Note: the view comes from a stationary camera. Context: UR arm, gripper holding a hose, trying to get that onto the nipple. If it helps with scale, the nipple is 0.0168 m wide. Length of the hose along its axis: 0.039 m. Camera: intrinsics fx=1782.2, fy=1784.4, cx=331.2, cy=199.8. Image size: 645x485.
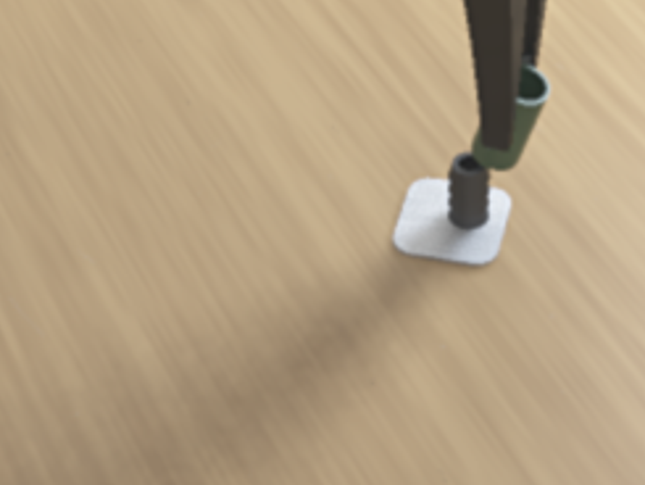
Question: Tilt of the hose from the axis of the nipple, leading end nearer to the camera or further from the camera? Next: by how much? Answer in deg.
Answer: 5° further
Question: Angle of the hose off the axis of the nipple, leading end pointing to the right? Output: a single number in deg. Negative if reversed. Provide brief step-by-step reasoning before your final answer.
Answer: Leading end at (495, 151)
30 mm back along its center line: (517, 100)
If it were straight, that would be at (496, 93)
The difference has a component of 21.1 px to the right
At about 2.7 px/mm, that's 21.1 / 2.7 = 7.8 mm
Its tail end leans asin(7.8 / 30) = 15° that way, so its leading end points to the left
Final answer: -15
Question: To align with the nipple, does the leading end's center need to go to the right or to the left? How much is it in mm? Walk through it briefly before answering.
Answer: Leading end at (495, 151), nipple at (469, 163)
Gap along the axis ≈ 3.0 mm
Pushed straight on, it lands at (495, 157)
Its miss has a component of 25.8 px to the right
Scale that way ≈ 2.61 px/mm
Offset = 25.8 / 2.61 = 9.9 mm
Final answer: 9.9 mm left
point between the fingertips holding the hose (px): (507, 122)
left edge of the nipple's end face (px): (452, 163)
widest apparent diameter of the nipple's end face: 34 px
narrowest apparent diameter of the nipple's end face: 24 px
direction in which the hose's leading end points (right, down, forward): [-0.21, 0.62, 0.76]
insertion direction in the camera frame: [0.05, 0.70, 0.71]
